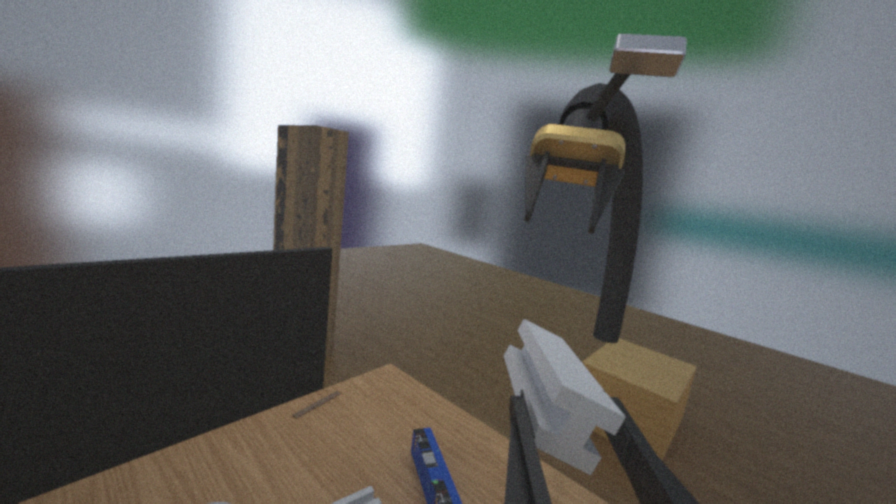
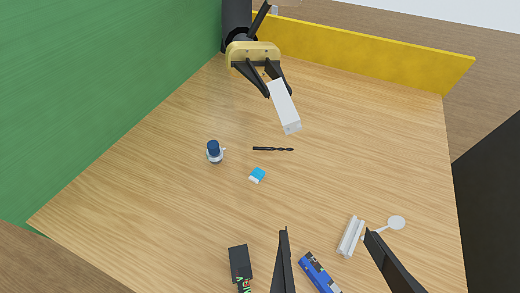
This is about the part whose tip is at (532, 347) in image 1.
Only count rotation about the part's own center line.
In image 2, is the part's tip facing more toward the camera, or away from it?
toward
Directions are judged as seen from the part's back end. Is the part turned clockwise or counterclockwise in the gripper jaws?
clockwise
